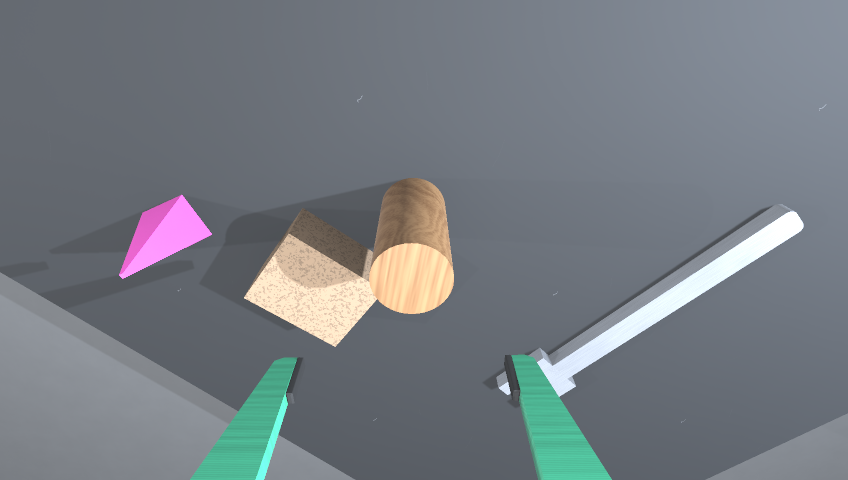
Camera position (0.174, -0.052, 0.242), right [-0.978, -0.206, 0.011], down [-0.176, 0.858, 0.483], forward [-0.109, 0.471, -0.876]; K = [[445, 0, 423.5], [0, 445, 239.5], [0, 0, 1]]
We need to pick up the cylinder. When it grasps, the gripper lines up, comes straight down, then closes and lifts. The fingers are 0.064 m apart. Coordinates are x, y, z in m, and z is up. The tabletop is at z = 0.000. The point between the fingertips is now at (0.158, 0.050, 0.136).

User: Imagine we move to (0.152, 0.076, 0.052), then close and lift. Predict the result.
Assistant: A finger catches its edge, and pushes it aside.

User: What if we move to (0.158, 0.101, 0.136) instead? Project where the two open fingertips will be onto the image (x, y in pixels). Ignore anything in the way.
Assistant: (294, 460) and (464, 458)

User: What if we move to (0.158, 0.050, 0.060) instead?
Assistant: (341, 245) and (477, 243)
